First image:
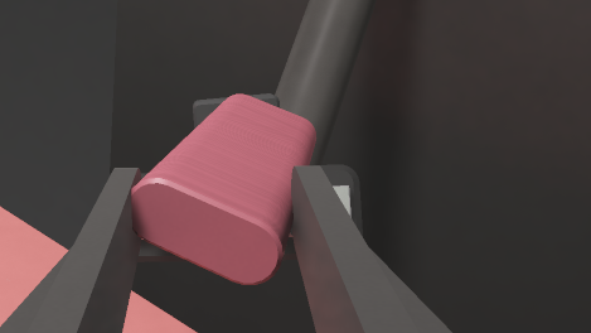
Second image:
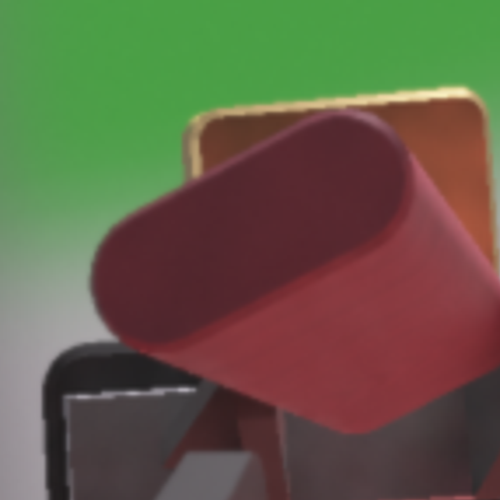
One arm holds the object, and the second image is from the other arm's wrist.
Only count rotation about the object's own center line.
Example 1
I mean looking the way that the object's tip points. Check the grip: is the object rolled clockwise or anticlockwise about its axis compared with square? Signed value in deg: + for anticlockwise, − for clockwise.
-22

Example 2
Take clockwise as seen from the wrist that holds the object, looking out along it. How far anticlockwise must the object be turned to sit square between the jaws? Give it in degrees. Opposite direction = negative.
22

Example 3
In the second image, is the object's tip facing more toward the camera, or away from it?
Toward

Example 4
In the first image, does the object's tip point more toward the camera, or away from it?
Away

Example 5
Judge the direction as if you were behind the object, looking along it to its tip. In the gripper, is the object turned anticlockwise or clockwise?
Clockwise
